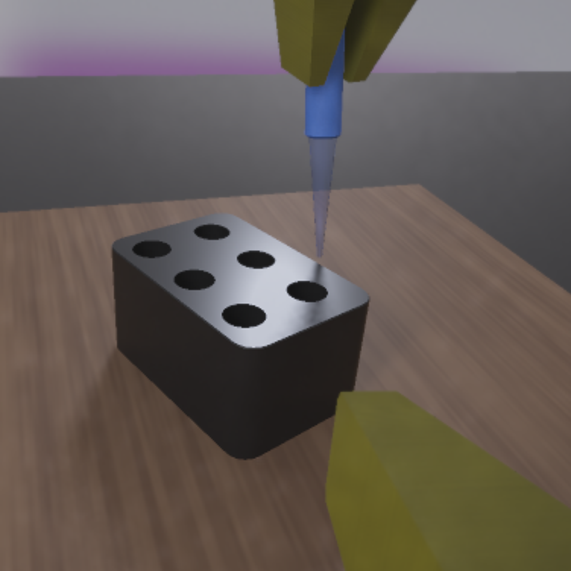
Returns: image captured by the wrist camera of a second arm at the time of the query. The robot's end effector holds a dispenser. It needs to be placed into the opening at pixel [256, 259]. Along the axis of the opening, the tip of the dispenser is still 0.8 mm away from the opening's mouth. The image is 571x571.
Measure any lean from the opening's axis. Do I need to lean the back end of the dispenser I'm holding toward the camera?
Yes.
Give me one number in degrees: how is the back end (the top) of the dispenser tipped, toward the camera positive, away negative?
-9°
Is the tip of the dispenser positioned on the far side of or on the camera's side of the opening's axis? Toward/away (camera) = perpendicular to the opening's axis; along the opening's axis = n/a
Far side
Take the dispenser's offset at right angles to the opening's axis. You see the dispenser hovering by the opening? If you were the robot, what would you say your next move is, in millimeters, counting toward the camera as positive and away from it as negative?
+6.9 mm
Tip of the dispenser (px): [319, 256]
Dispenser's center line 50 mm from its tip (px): [322, 140]
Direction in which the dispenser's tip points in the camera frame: [0.00, 0.93, 0.37]
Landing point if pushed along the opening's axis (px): [319, 258]
